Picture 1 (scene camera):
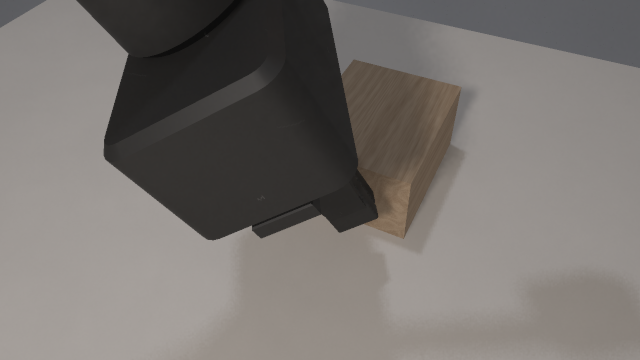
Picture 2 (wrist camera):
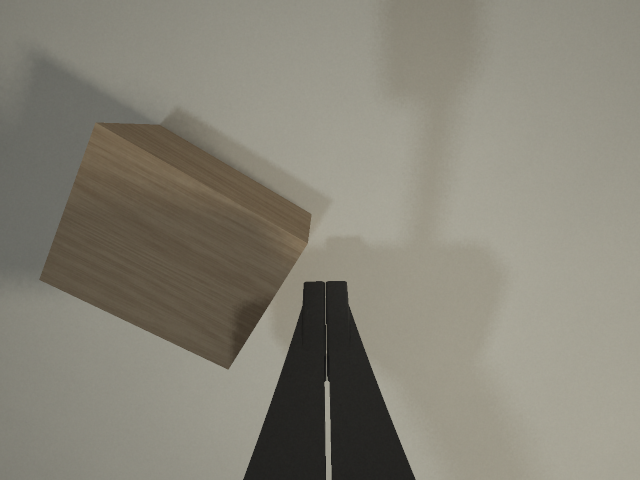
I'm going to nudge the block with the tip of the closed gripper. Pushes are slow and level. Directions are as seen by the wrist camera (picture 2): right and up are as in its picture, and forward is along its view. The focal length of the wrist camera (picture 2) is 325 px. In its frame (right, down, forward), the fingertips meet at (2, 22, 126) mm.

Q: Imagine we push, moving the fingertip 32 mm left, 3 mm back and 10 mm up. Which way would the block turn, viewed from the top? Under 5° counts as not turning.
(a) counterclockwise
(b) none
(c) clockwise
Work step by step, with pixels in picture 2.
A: The push goes from (325, 295) to (240, 271).
In picture 2, it goes mostly left.
The center of mass is at (192, 242). Projected to the push's height, it's at (180, 253).
The push's line passes through the center of mass.
Pushing left, through the center of mass, slides it with almost no turn.
Answer: b

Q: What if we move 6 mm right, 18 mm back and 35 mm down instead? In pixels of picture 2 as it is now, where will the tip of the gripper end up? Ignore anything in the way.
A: (345, 410)

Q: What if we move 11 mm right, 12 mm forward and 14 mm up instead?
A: (350, 259)

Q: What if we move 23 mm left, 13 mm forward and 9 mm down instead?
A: (270, 311)

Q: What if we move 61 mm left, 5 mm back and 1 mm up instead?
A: (161, 296)
